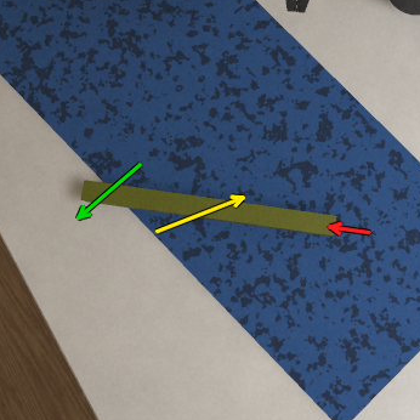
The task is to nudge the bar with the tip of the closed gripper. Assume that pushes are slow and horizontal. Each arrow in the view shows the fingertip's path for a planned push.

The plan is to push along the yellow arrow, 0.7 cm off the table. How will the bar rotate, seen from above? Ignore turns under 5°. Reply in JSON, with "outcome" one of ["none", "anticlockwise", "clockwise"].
{"outcome": "none"}
